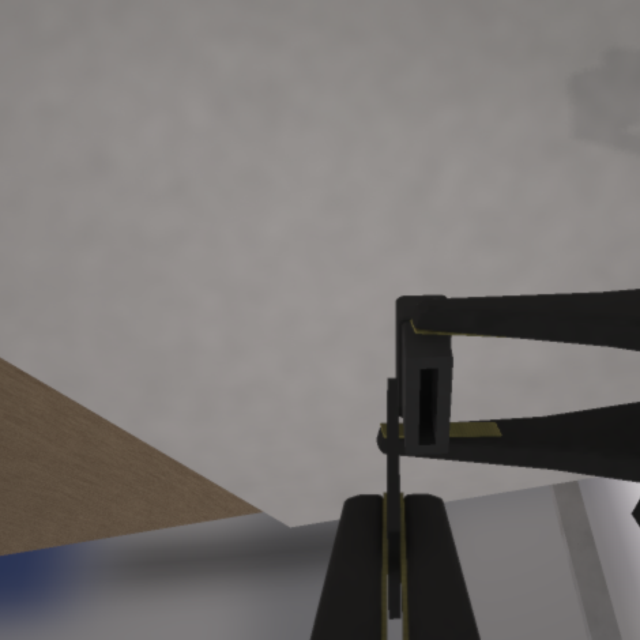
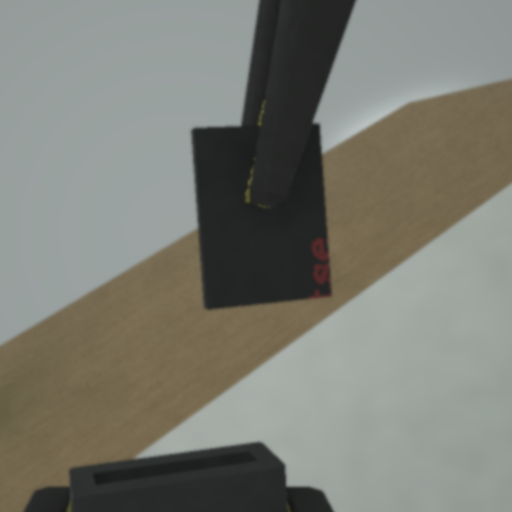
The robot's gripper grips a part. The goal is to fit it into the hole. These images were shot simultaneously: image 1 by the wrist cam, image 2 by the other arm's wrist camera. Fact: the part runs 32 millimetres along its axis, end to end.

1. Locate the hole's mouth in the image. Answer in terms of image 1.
[428, 408]
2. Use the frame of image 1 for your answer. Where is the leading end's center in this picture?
[392, 421]
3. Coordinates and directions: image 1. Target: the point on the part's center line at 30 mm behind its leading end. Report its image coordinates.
[394, 566]
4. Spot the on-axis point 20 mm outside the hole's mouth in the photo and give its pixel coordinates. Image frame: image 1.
[436, 474]
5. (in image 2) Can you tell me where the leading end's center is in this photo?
[268, 302]
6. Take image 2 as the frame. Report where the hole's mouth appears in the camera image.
[176, 467]
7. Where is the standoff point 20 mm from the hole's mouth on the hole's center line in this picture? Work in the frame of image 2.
[170, 343]
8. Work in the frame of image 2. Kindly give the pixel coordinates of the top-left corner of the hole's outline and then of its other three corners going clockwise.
[92, 473], [249, 451], [258, 460], [95, 484]
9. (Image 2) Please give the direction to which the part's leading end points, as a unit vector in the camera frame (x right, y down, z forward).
[0.07, 1.00, 0.01]
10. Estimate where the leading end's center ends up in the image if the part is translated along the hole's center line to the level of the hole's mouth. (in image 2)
[274, 430]
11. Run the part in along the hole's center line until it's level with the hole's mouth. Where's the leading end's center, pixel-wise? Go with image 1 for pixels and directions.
[389, 345]
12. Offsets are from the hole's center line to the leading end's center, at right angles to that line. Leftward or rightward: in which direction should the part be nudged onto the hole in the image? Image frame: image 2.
Leftward
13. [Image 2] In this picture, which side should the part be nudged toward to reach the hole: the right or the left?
It should be nudged toward the left.
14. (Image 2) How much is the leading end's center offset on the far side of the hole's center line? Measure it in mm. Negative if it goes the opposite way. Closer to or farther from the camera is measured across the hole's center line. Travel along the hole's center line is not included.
15.3
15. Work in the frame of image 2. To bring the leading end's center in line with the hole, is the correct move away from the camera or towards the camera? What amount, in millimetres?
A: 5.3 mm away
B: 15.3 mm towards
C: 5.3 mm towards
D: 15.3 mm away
B
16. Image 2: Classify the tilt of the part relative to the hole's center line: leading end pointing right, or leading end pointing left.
right
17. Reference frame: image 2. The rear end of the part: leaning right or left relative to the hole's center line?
left
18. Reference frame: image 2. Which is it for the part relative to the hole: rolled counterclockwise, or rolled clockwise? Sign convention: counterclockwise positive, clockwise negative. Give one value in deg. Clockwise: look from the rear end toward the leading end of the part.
0
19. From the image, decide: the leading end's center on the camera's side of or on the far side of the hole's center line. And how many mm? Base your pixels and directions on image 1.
camera's side, 21.4 mm
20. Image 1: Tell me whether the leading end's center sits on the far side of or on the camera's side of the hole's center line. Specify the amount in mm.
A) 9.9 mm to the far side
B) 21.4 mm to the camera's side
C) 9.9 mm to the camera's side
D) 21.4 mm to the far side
B
